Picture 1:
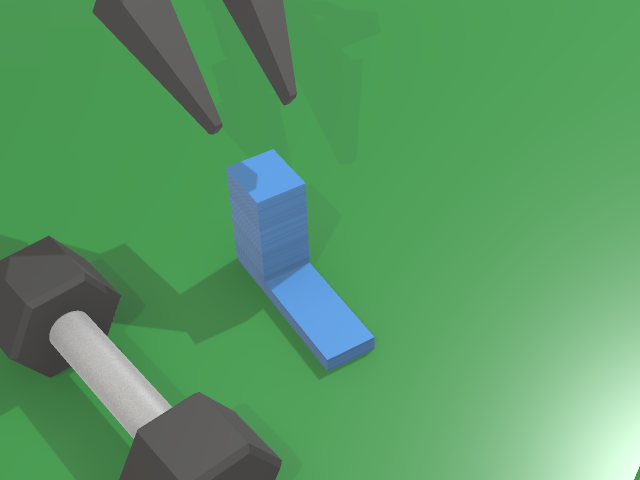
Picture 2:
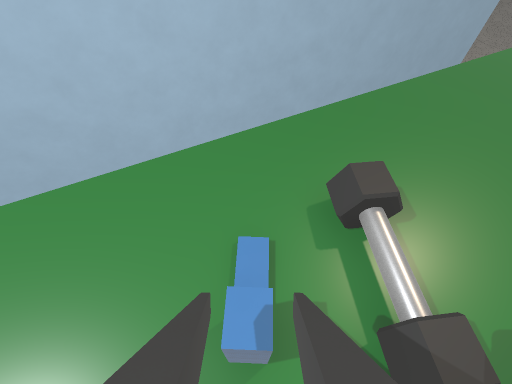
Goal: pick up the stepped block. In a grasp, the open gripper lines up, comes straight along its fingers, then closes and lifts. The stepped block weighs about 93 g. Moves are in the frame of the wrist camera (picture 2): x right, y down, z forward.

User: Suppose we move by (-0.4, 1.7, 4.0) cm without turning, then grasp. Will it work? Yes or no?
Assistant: Yes

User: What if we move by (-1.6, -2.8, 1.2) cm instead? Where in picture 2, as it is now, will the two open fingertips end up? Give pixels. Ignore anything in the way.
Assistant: (185, 244) and (262, 244)

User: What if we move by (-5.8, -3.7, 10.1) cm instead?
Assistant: (162, 213) and (211, 214)

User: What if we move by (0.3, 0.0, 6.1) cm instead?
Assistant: (228, 269) and (285, 269)

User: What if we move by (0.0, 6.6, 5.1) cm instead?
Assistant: (222, 368) and (283, 368)
